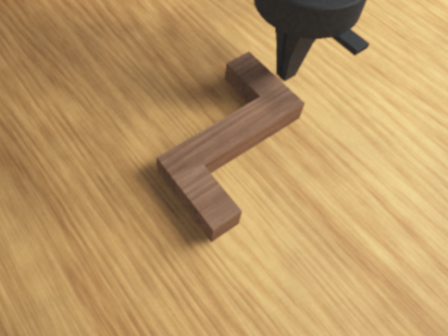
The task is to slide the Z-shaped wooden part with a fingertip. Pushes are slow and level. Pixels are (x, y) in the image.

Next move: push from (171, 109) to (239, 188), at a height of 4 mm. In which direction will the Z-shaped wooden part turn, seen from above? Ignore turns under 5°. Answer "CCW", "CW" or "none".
CCW
